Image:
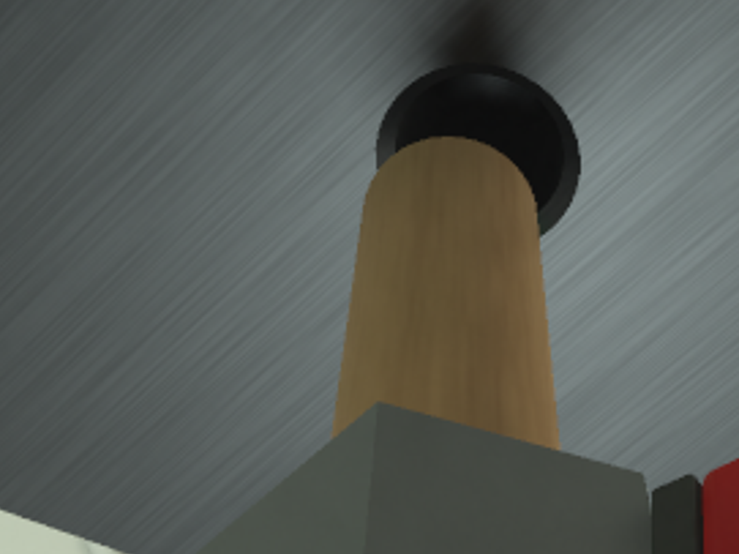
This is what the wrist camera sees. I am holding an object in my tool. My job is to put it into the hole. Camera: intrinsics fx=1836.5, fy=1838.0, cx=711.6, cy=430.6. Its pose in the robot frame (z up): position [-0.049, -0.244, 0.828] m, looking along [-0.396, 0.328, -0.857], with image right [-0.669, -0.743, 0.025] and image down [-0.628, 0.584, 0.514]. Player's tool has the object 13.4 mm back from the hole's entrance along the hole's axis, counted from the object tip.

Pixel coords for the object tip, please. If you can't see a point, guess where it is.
[450, 211]
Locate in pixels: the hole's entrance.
[478, 161]
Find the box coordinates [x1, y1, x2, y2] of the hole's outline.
[393, 80, 562, 238]
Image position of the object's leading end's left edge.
[390, 198]
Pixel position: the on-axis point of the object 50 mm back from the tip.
[445, 522]
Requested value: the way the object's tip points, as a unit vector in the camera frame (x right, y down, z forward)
[-0.12, -0.46, 0.88]
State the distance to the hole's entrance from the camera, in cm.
16.3 cm
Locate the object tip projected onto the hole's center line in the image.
[464, 225]
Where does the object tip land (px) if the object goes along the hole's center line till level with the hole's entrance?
[465, 147]
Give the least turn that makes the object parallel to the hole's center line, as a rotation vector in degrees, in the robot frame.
[-6, 1, 0]
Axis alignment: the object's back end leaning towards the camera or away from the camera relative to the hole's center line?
towards
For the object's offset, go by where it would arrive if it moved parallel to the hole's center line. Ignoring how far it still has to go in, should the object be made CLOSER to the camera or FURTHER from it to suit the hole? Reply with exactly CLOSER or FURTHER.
FURTHER
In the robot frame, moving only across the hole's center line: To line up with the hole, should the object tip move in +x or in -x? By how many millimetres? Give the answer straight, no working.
-x, 1.7 mm
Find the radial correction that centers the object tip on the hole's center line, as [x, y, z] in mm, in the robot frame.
[-1.7, 0.1, 0.0]
